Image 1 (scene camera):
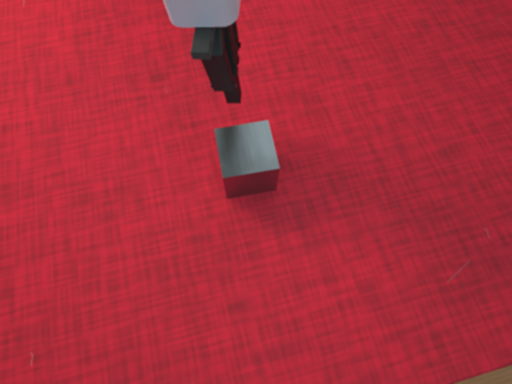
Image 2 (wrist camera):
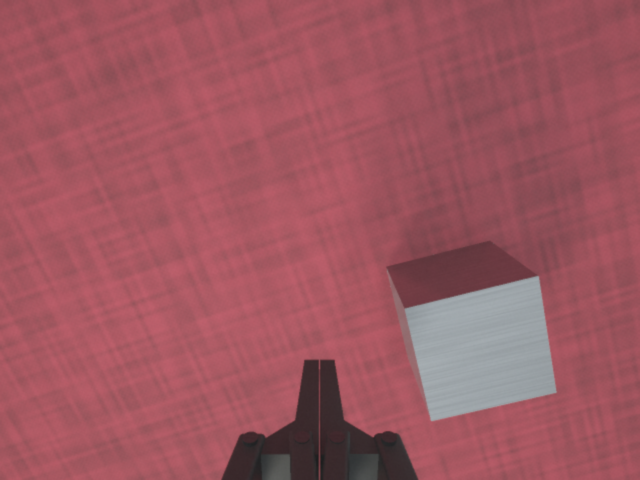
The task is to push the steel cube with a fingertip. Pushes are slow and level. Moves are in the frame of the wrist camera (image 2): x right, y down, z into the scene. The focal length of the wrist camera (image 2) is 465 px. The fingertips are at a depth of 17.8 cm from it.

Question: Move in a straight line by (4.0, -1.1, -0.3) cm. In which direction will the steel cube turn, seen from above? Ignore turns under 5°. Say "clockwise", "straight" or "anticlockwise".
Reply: straight

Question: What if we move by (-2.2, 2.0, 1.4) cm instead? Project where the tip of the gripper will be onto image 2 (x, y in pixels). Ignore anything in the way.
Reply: (265, 412)
